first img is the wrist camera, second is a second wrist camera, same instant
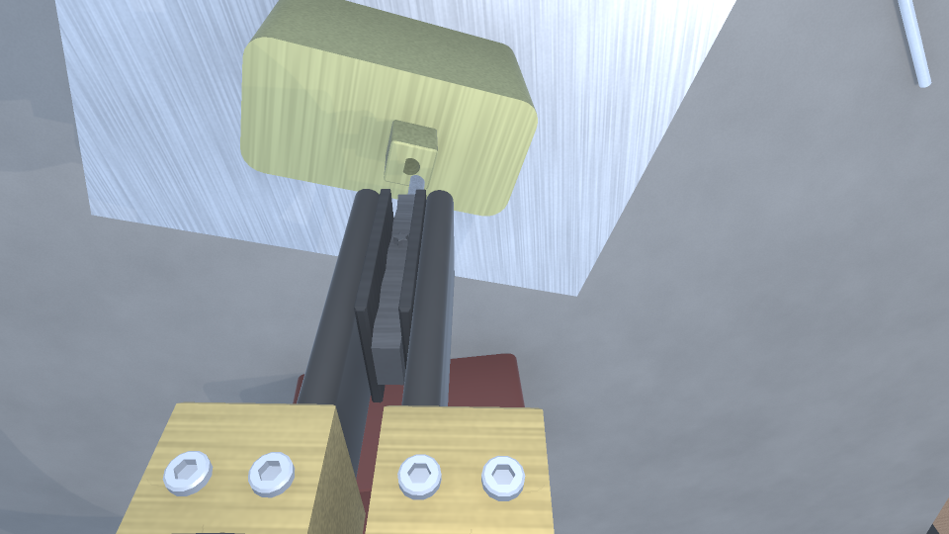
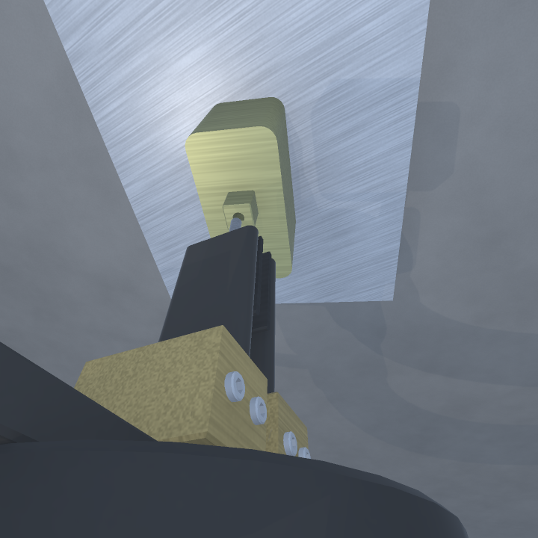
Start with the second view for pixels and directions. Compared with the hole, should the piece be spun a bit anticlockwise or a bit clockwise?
clockwise
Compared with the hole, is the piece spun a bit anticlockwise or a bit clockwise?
anticlockwise
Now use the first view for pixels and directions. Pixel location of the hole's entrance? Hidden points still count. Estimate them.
(410, 166)
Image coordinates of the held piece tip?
(416, 182)
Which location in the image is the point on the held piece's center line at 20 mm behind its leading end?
(406, 246)
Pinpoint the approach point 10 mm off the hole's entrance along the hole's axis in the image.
(409, 192)
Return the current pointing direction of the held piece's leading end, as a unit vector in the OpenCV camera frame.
[0.01, -0.68, 0.73]
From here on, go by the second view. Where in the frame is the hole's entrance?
(238, 217)
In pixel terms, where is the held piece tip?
(236, 222)
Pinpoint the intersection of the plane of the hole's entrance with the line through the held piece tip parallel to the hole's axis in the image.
(238, 214)
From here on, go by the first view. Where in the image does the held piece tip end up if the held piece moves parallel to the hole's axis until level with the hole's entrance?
(416, 169)
